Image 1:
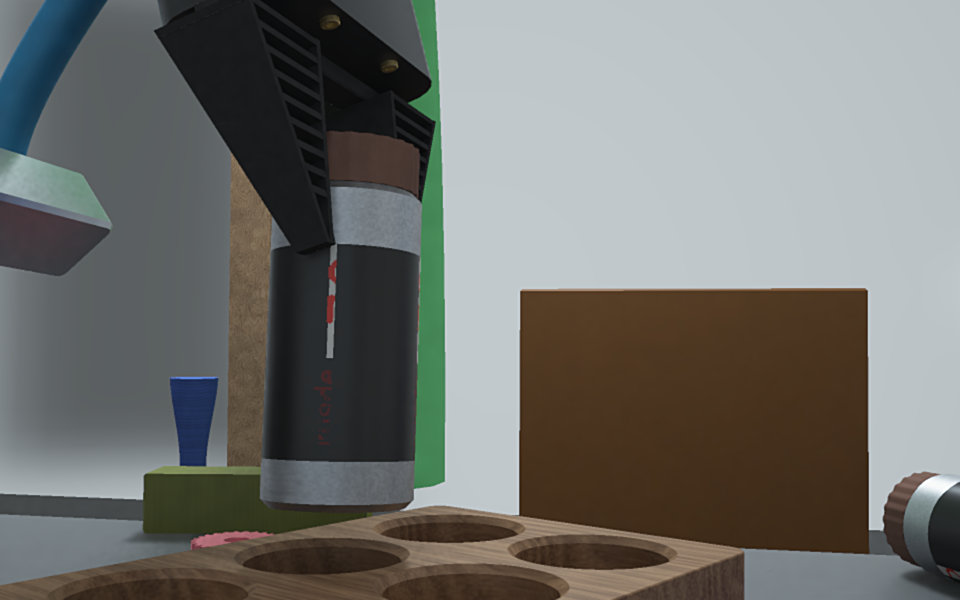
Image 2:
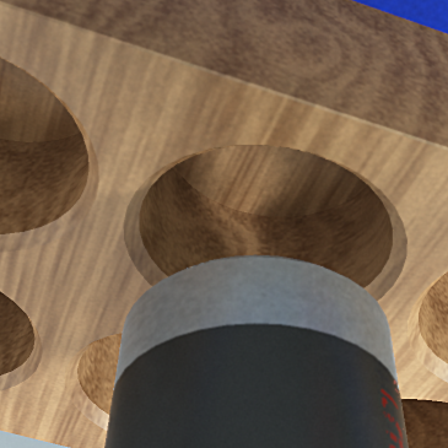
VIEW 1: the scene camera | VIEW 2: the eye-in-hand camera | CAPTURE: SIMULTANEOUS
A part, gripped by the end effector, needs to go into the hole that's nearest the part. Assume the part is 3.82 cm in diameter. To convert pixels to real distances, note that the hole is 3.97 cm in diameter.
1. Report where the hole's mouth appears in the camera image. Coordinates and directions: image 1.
[323, 554]

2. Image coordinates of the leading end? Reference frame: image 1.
[337, 506]

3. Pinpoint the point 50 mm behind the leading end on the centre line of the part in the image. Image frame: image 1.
[344, 308]

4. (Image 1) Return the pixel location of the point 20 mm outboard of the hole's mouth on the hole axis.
[323, 474]

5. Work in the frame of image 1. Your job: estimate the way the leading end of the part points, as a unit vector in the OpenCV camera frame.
[-0.02, 0.99, -0.11]

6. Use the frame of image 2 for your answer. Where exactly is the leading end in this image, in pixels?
[256, 331]

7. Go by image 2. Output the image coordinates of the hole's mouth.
[263, 247]

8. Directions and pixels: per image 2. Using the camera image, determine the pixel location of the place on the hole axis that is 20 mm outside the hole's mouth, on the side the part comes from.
[252, 365]

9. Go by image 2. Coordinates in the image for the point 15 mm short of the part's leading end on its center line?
[256, 431]

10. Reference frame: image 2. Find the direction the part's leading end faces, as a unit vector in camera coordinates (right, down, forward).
[0.00, -0.61, 0.79]

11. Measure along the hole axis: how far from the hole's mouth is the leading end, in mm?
12 mm

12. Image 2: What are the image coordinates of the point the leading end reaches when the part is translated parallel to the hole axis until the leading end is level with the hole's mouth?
[262, 263]

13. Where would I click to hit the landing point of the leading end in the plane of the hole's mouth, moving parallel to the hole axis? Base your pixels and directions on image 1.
[336, 556]

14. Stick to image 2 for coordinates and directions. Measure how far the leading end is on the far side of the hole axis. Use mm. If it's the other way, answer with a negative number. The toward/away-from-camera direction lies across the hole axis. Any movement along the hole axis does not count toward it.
4

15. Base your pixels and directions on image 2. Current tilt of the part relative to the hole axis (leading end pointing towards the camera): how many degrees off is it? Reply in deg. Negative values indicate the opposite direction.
-1.1

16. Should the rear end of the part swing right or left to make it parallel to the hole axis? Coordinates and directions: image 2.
left

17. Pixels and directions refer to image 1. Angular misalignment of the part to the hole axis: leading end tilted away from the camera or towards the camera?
towards

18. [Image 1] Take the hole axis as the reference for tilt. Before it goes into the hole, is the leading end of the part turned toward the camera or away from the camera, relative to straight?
toward

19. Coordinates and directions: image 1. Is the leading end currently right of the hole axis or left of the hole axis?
right

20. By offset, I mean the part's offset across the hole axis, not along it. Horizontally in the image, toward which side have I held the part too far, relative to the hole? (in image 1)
The right.
